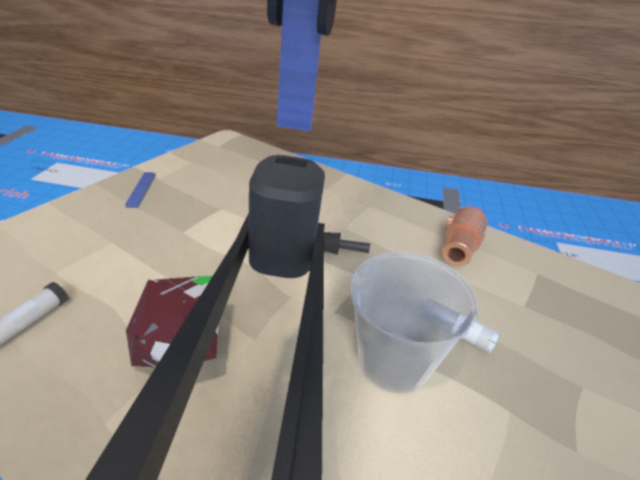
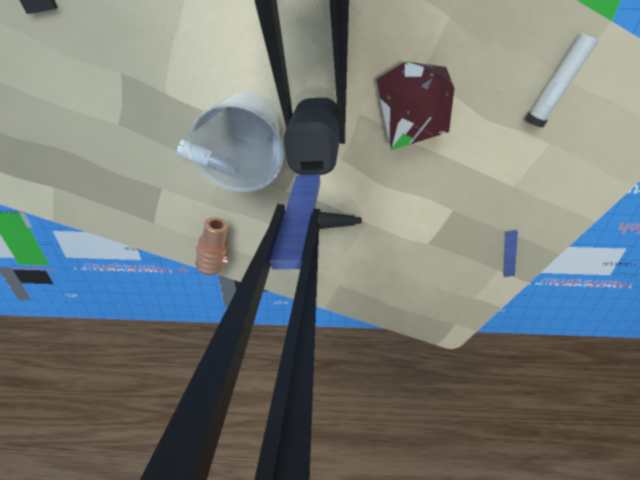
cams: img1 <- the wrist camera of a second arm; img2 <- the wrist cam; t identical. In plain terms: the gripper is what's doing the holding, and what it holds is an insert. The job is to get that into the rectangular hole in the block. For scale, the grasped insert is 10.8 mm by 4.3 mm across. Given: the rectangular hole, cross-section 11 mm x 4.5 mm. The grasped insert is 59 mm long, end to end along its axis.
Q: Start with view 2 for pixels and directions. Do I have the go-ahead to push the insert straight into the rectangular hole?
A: Yes. It's lined up and straight, so guide it straight in.
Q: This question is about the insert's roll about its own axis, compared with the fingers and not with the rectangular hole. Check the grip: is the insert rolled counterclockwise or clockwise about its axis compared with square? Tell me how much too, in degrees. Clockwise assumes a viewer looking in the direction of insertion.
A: 10° counterclockwise
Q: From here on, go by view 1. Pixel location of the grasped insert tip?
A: (294, 126)
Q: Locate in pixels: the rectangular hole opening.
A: (291, 162)
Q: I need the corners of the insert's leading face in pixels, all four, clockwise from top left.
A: (279, 120), (311, 125), (309, 131), (276, 126)
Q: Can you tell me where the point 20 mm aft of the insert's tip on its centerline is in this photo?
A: (299, 61)
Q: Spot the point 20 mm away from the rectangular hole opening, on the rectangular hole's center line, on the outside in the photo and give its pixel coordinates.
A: (295, 105)
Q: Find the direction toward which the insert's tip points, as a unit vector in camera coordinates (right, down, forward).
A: [-0.12, 0.77, 0.63]
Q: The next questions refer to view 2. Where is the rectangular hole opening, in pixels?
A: (311, 165)
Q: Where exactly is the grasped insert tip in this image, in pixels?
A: (308, 179)
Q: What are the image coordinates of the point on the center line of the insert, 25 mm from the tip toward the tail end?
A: (300, 209)
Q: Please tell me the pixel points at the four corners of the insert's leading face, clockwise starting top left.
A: (296, 175), (319, 174), (320, 183), (297, 183)
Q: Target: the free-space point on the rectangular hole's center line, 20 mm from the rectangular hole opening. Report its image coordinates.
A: (306, 186)
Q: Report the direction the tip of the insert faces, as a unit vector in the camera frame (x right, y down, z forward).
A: [0.10, -0.61, 0.79]
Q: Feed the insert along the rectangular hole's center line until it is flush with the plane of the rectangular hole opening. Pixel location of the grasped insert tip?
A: (311, 165)
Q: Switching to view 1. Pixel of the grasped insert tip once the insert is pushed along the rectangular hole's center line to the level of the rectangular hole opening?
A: (291, 162)
